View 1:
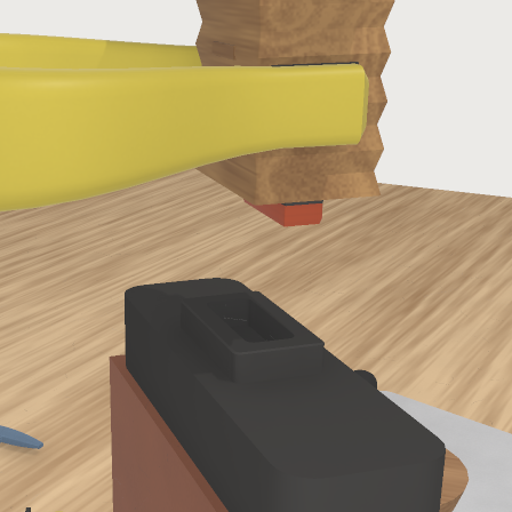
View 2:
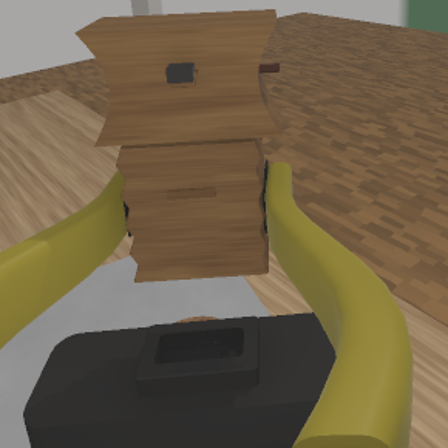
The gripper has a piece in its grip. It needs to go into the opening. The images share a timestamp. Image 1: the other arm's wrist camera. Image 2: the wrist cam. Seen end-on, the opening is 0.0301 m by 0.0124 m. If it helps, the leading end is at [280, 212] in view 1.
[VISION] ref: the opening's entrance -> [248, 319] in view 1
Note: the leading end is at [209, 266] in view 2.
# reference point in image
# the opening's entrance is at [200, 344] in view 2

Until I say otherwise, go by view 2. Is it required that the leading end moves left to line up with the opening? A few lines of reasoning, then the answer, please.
Leading end at [209, 266], opening at [200, 344]
Gap along the axis ≈ 27.8 mm
Pushed straight in, it lands at [216, 331]
Its miss has a component of 17.1 px right
Scale that way ≈ 2.92 px/mm
Offset = 17.1 / 2.92 = 5.9 mm
=> Yes
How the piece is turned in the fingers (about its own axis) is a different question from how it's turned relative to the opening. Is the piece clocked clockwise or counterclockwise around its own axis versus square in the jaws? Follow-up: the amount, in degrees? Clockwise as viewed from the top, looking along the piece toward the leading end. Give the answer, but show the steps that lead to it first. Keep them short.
Across its leading end, its midline runs from [171, 269] to [246, 264]
Square in the fingers, that would run from [172, 267] to [246, 265]
So it's rolled about 3° counterclockwise
=> Counterclockwise, 3°
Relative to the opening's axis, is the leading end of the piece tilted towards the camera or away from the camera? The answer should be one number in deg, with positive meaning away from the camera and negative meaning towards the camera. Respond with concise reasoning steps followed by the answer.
If it were straight, the piece would be seen about 52° from end-on
It's seen about 52° from end-on
Its top leans 52 - 52 = 0°
=> 0
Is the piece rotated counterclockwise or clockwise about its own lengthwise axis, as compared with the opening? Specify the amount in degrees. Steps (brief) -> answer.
Across its leading end, its midline runs from [171, 269] to [246, 264]
Matched to the opening, that would run from [171, 269] to [246, 263]
So it's rolled about 2° clockwise
=> Clockwise, 2°
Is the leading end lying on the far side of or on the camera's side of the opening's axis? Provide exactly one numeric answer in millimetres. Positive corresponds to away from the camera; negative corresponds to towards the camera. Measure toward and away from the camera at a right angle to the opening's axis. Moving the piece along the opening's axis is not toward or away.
4.2
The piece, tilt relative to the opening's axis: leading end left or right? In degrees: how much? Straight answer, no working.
0°
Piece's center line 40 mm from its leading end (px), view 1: [286, 34]
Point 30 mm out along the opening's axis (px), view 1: [251, 200]
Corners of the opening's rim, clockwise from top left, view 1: [203, 302], [248, 297], [297, 337], [248, 343]
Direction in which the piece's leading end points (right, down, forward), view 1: [0.02, 0.94, 0.33]
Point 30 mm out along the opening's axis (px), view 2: [191, 272]
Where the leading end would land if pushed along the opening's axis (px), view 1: [276, 323]
